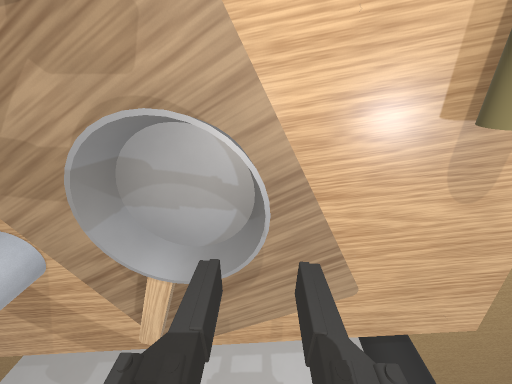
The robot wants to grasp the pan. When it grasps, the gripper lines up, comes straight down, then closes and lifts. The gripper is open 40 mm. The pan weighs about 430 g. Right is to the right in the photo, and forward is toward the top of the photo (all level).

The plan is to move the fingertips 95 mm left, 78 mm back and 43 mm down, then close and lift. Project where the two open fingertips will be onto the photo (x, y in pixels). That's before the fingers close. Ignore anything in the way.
[132, 293] and [176, 295]

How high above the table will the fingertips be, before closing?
36 mm

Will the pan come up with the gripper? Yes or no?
No
